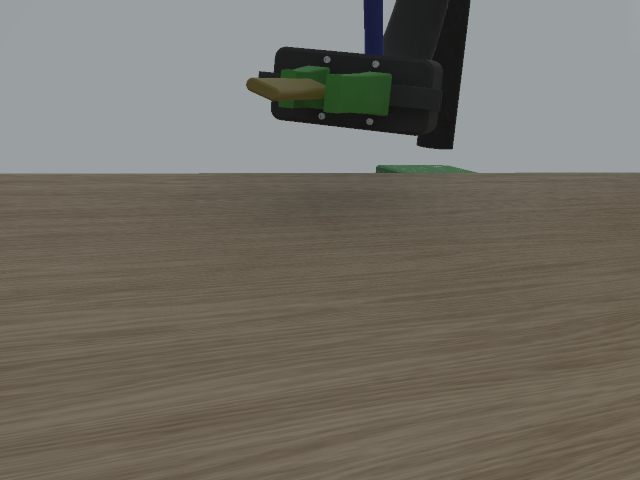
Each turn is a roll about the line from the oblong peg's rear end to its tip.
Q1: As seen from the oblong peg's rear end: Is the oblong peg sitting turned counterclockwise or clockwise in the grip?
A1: Counterclockwise
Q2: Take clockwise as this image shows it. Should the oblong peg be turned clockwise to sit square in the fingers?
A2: No
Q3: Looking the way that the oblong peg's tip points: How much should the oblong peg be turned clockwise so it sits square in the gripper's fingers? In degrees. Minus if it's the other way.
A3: 17
